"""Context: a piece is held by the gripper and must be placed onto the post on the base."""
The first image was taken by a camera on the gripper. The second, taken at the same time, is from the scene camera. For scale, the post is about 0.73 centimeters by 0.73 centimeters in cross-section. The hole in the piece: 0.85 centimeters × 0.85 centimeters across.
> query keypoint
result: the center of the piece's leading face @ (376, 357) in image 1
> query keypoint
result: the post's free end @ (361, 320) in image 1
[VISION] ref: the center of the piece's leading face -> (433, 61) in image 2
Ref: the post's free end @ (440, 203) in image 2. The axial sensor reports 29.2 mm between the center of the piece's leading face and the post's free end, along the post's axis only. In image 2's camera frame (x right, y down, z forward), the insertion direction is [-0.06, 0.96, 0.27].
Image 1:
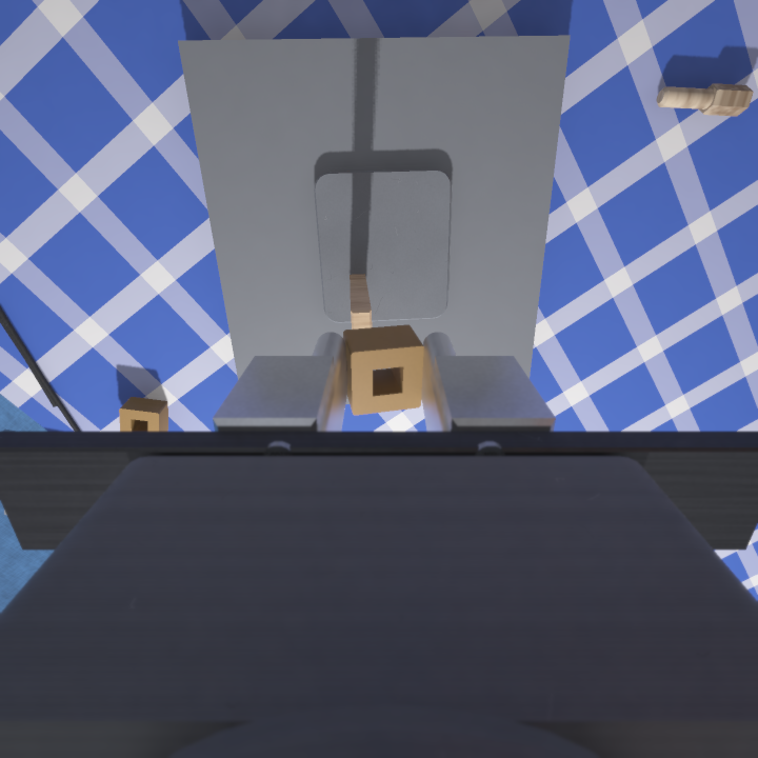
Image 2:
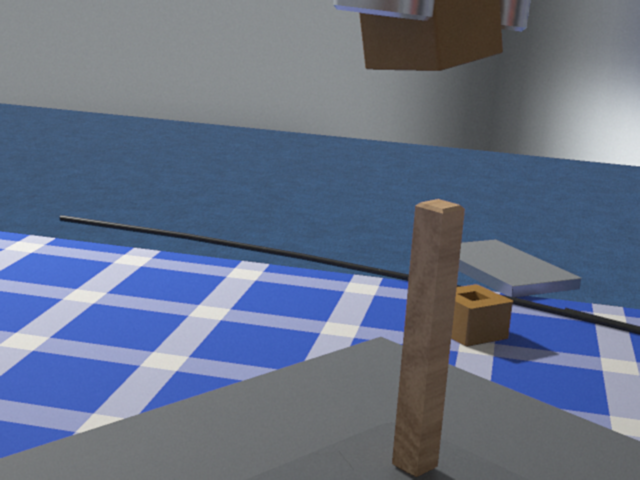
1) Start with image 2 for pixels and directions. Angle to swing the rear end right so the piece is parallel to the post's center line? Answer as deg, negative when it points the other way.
10.5
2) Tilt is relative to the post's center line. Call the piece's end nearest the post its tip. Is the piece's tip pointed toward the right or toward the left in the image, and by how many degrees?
Toward the right, 10.5°
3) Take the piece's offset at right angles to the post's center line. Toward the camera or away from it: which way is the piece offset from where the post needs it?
Toward
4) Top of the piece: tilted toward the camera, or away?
Toward
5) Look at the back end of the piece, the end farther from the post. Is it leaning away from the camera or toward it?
Toward it
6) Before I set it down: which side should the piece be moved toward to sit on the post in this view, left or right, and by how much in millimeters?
Right, 4.0 millimeters
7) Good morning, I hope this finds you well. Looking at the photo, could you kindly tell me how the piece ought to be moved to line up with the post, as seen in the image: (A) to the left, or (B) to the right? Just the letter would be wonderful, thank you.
B
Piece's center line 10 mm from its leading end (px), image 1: (384, 374)
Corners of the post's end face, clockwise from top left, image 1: (352, 313), (369, 312), (370, 328), (353, 329)
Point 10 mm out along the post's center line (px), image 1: (362, 329)
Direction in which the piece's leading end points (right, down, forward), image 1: [-0.22, -0.51, 0.83]
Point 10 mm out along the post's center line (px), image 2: (445, 156)
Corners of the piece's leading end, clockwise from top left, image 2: (363, 69), (428, 52), (505, 52), (439, 71)
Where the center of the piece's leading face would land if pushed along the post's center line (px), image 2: (420, 203)
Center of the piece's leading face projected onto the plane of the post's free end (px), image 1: (372, 326)
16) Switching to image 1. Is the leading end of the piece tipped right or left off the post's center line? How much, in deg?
Left, 8.0°
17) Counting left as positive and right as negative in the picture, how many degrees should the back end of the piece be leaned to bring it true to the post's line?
8.0°
